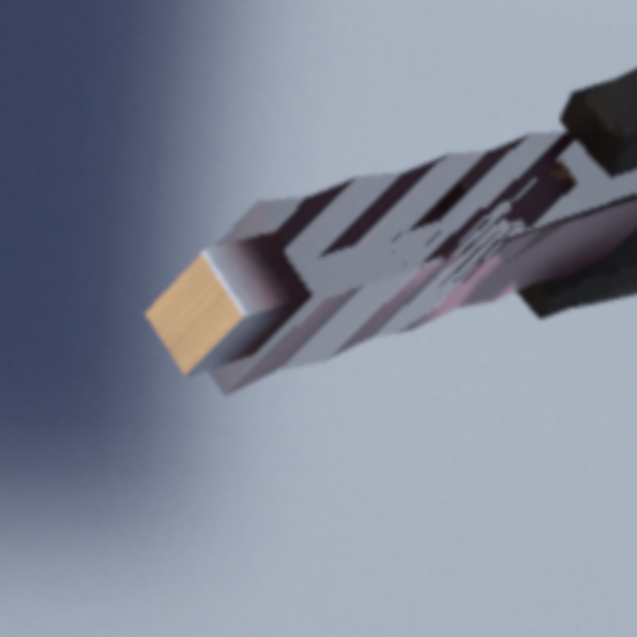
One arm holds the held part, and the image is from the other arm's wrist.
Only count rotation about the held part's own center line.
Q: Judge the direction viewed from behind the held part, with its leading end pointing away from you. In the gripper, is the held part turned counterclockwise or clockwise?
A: Counterclockwise
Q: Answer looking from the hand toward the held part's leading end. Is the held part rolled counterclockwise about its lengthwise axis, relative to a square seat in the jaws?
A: Yes
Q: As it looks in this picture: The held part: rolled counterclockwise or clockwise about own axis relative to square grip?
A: Clockwise
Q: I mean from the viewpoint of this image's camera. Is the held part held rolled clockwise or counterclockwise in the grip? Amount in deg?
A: 14 degrees clockwise
